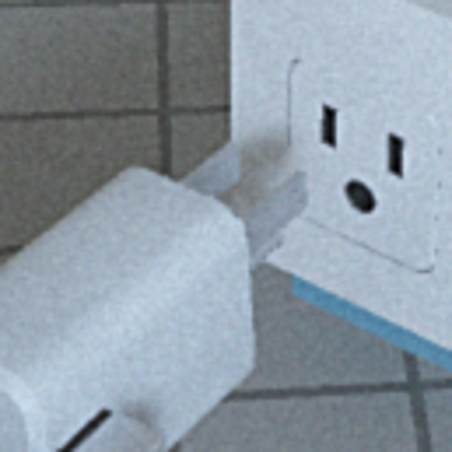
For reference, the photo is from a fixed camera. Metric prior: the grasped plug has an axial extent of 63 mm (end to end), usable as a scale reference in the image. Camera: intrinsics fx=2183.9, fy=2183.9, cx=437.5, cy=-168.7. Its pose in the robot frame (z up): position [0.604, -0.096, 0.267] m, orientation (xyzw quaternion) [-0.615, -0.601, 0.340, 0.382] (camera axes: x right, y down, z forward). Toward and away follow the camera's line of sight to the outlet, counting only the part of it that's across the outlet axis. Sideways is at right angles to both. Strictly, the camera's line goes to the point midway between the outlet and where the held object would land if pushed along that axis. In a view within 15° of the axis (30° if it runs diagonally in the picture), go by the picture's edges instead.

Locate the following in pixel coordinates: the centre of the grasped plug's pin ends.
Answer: (272, 199)
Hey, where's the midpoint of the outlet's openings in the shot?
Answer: (361, 166)
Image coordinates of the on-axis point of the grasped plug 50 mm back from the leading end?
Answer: (43, 394)
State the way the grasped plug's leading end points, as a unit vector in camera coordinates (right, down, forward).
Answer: [0.56, -0.40, 0.72]
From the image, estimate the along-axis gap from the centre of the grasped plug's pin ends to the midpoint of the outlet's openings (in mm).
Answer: 19 mm
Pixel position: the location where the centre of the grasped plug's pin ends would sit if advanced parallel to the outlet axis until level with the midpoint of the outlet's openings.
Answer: (346, 137)
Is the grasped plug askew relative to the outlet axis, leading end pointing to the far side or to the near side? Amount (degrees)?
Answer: Near side, 2°
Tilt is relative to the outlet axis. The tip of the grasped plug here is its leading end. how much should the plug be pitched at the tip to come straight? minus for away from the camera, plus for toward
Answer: -2°
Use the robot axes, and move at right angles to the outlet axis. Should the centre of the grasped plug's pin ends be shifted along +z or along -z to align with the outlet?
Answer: -z
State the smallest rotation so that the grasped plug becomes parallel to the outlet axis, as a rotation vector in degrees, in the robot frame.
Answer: [-1, -1, 1]
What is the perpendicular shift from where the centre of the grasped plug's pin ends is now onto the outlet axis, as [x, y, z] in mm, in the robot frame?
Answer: [1.7, 2.3, -4.4]
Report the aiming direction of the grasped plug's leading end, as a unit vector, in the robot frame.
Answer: [-0.80, 0.60, 0.03]
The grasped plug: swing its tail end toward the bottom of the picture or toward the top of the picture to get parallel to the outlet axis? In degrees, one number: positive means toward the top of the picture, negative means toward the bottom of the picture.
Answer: +1
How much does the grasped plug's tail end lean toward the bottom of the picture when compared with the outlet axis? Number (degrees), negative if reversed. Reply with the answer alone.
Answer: +1
